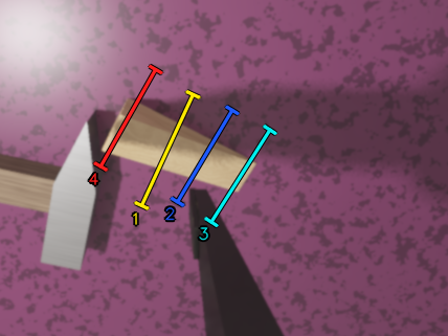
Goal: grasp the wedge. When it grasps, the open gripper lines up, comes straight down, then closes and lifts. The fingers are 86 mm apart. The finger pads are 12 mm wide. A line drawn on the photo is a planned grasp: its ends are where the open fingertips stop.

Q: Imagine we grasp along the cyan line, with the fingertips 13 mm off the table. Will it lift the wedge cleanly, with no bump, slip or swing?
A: No.
